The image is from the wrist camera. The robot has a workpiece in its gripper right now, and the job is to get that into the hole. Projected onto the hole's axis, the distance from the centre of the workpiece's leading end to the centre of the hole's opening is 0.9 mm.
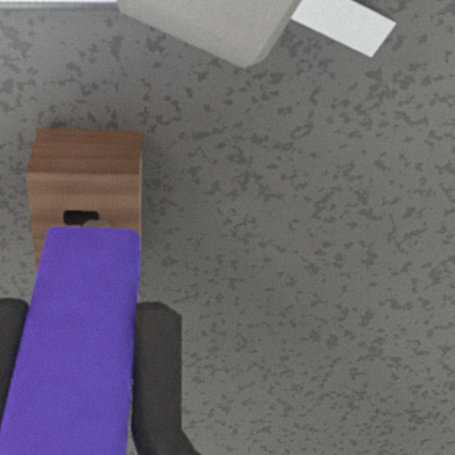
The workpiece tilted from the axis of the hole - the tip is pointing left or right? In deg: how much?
1° right
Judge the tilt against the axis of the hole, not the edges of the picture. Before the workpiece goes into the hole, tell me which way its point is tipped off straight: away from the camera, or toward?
Toward
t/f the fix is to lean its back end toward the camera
true
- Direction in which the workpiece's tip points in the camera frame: [0.04, -0.60, 0.80]
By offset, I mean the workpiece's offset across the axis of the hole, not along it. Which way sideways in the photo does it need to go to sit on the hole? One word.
left
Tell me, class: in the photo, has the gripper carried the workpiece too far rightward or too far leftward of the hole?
It has carried it too far rightward.
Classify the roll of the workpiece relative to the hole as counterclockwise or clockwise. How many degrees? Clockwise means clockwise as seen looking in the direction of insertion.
0°
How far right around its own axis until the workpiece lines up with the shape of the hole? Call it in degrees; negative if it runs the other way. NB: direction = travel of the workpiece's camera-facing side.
0
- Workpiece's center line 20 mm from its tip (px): [85, 309]
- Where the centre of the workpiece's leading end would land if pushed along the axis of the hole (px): [98, 221]
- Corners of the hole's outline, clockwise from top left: [62, 209], [99, 210], [99, 226], [63, 225]
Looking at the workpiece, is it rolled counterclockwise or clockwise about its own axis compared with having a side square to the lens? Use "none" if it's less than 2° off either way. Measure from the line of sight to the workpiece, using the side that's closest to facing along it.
Counterclockwise
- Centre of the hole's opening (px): [81, 218]
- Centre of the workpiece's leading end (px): [98, 224]
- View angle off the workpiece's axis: 43°
